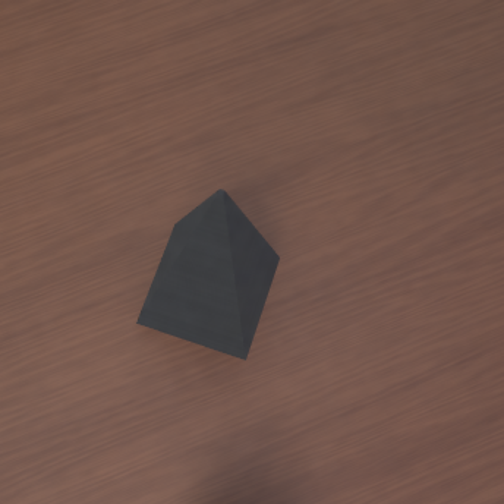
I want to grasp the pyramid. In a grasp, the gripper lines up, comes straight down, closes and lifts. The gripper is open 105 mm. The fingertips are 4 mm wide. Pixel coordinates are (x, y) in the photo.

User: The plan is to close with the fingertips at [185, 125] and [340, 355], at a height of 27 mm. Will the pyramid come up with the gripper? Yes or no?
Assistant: No
